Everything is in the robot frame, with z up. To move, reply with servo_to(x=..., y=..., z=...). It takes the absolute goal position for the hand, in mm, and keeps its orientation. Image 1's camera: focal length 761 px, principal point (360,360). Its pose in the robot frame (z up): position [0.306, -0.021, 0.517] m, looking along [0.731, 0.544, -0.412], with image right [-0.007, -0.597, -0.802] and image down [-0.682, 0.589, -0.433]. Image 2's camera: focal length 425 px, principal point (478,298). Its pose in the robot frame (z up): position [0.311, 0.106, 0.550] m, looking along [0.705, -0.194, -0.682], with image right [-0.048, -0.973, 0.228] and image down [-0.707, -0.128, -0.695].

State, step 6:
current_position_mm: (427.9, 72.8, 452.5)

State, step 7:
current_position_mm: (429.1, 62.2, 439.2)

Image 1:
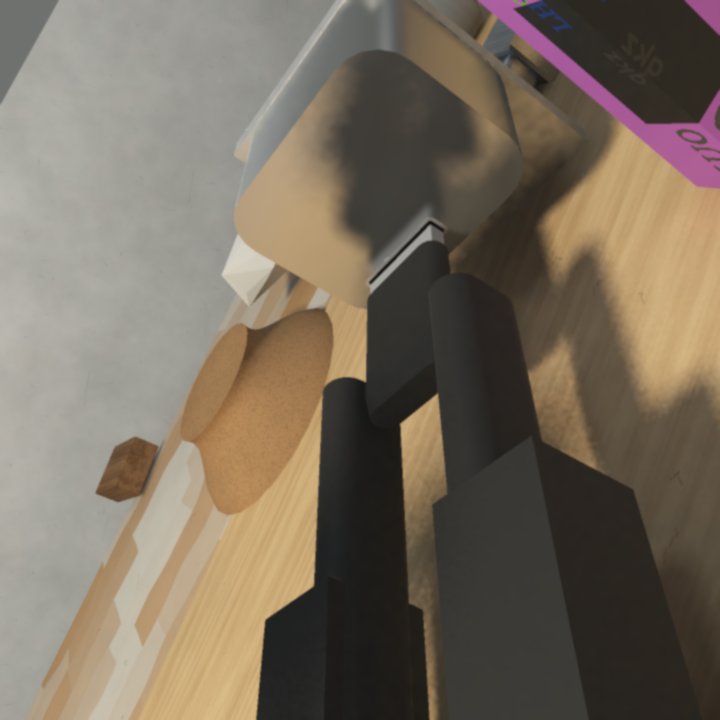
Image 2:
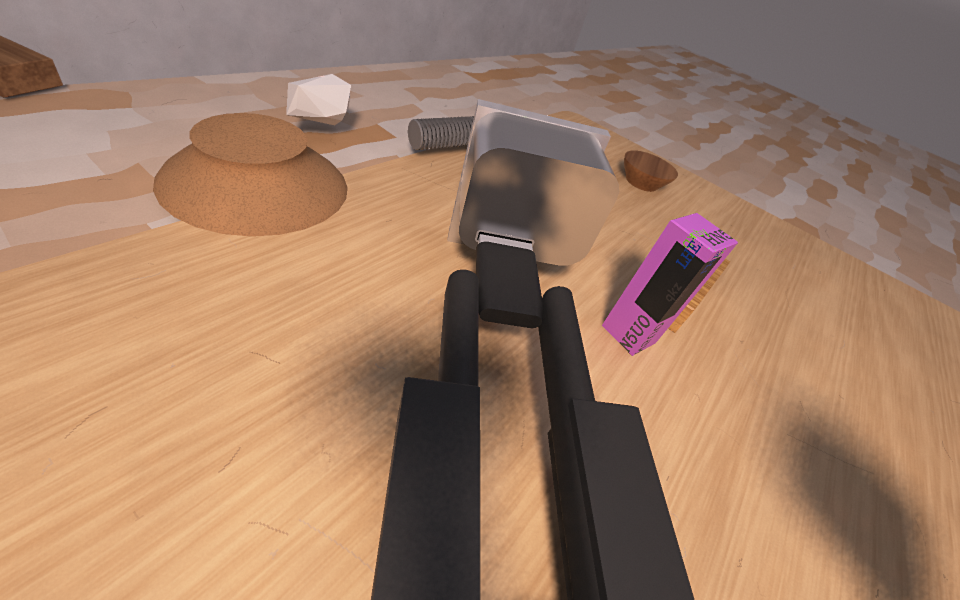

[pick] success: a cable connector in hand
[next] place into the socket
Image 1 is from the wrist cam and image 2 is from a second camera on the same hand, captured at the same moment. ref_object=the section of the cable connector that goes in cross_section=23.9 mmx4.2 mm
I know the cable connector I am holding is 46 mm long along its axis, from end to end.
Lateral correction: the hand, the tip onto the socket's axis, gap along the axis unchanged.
servo_to(x=429.1, y=62.3, z=439.2)
